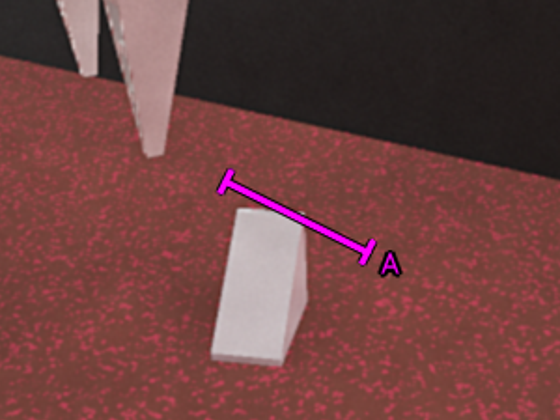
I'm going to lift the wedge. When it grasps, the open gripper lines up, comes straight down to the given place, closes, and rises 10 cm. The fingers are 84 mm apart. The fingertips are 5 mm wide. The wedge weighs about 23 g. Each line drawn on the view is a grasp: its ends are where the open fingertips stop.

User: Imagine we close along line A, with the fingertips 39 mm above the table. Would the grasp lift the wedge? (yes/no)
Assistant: no
